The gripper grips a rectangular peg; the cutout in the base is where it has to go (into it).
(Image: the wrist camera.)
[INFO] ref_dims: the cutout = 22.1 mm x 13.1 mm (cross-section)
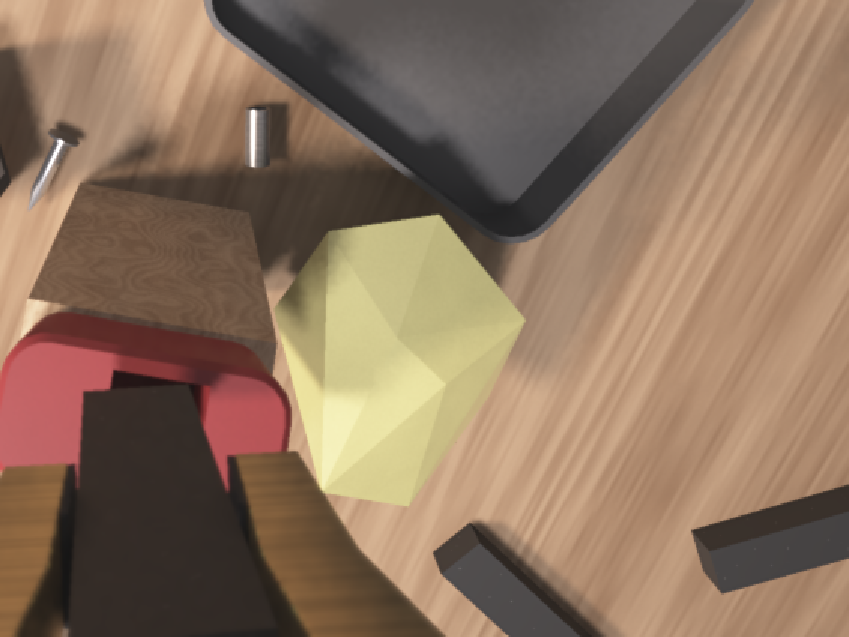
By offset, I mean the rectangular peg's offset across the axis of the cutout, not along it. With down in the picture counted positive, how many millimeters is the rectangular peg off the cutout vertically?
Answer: -1.2 mm
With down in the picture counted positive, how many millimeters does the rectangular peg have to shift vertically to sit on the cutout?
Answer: 1.2 mm
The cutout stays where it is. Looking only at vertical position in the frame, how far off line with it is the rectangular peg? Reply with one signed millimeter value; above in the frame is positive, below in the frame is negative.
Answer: +1.2 mm
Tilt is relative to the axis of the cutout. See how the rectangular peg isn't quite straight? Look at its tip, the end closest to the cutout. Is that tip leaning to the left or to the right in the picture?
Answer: Left
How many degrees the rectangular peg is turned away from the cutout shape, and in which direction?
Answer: 13° counterclockwise
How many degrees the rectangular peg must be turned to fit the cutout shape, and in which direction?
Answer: 13° clockwise
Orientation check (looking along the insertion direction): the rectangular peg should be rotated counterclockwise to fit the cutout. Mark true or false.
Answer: False
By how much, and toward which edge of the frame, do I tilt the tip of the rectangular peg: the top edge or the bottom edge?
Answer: 5° toward the bottom edge
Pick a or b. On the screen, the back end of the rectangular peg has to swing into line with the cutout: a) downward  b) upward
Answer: b
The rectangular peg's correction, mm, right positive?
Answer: 4.3 mm
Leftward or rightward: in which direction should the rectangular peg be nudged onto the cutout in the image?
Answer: Rightward
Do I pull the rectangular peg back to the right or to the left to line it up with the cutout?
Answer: right
